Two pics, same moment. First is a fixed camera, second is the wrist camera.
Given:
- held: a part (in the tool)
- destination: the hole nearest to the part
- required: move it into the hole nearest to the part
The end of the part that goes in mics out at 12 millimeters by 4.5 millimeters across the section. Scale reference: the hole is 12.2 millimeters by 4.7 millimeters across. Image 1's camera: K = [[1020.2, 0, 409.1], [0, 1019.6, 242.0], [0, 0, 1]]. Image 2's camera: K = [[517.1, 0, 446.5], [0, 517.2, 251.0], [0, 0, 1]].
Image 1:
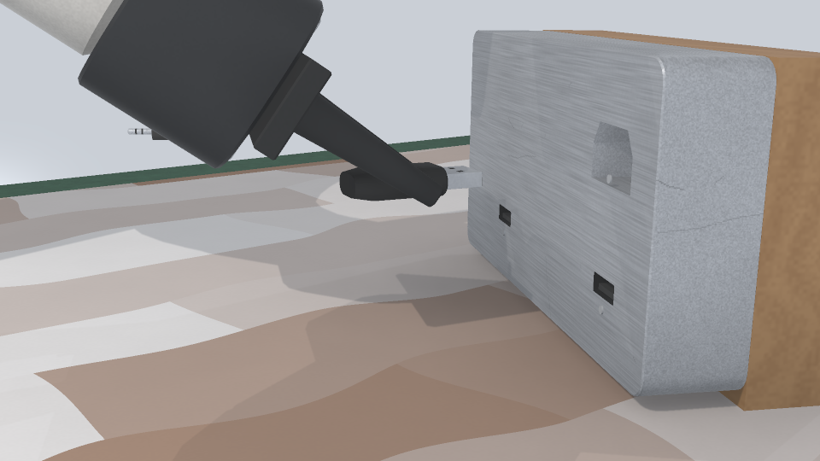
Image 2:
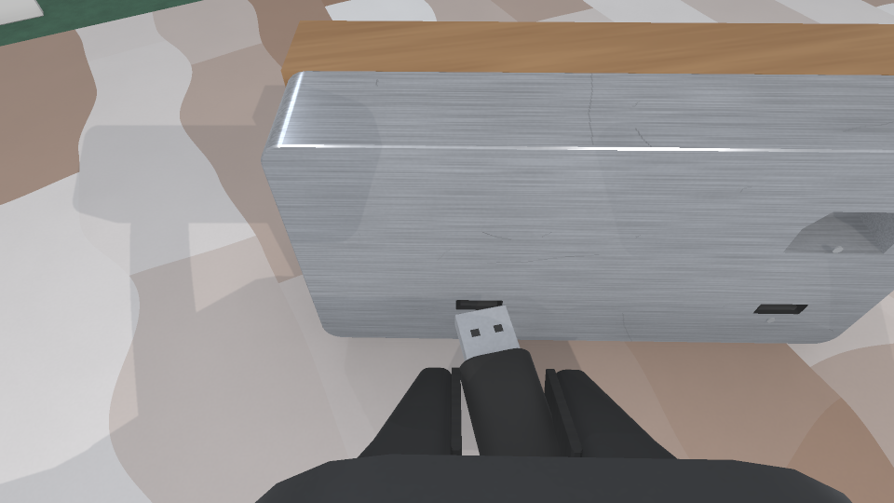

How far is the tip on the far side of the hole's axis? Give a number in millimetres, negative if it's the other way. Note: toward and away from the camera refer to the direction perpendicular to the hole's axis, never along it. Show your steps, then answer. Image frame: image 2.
Image 2: tip at (479, 314), hole at (479, 305)
Image 1: tip at (472, 176), hole at (504, 215)
Let g be the gap along the axis, d the offset away from image 2's camera, and s the offset to the right in image 2
s ≈ 0.2 mm
In image 2 it looks 2.1 mm out along the axis: 0.84 g + 0.54 d = 2.1
In image 1 it looks -11.9 mm across the axis (down is positive): 0.99 d + 0.16 s = -11.9
Solving: g = 10.2 mm, d = -12.1 mm
Answer: -12.1
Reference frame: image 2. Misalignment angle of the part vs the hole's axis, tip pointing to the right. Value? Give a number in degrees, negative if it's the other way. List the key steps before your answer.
Tip at (479, 314)
30 mm back along its center line: (518, 442)
If it were straight, that would be at (483, 446)
The difference has a component of 35.4 px to the right
At about 5.12 px/mm, that's 35.4 / 5.12 = 6.9 mm
Its tail end leans asin(6.9 / 30) = 13° that way, so its tip points to the left
Answer: -13
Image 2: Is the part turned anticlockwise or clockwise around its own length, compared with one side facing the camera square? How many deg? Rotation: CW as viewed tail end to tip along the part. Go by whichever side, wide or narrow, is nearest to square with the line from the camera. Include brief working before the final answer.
Across its tip, its midline runs from (454, 319) to (504, 309)
Square to the camera, that would run from (455, 321) to (504, 306)
So it's rolled about 11° clockwise
Answer: Clockwise, 11°
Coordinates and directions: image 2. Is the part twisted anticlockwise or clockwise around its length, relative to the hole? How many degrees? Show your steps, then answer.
Across its tip, its midline runs from (454, 319) to (504, 309)
Matched to the hole, that would run from (454, 319) to (504, 309)
So it's rolled about 0°
Answer: 0°
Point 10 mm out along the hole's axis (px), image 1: (472, 216)
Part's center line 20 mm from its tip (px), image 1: (411, 180)
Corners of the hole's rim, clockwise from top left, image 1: (499, 203), (511, 212), (510, 227), (498, 218)
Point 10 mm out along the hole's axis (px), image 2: (479, 339)
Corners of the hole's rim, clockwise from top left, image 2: (455, 300), (503, 300), (501, 310), (455, 309)
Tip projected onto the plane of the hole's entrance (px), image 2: (478, 278)
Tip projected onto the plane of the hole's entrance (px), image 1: (505, 175)
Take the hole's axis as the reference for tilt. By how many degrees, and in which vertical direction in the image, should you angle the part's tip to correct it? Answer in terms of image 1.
3° down
